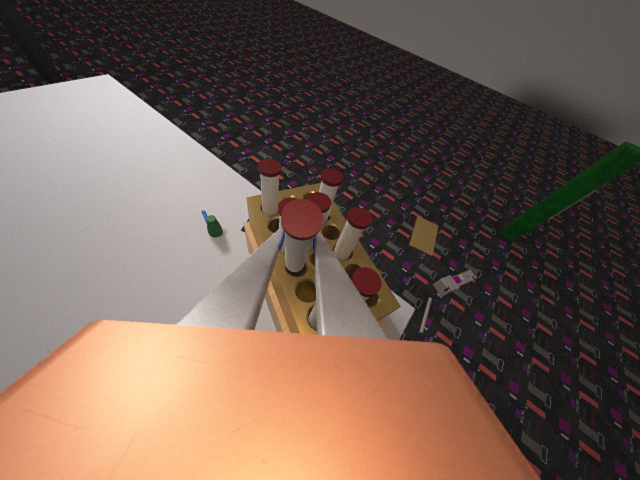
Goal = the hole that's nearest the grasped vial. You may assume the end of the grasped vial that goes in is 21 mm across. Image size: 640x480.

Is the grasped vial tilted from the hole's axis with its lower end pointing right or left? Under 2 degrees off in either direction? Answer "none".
none
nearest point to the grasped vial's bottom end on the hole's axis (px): (297, 260)
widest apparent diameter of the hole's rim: 21 px
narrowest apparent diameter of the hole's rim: 18 px
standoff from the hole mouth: 13 mm
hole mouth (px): (296, 266)
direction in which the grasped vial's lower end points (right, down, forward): [-0.13, 0.31, 0.94]
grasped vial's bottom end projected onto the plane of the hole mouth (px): (293, 268)
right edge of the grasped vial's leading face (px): (303, 264)
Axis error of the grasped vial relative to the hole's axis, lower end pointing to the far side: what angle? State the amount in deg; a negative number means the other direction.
16
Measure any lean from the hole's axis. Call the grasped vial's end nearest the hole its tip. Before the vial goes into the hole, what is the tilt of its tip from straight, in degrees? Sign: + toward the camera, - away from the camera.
-16°
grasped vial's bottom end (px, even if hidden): (294, 262)
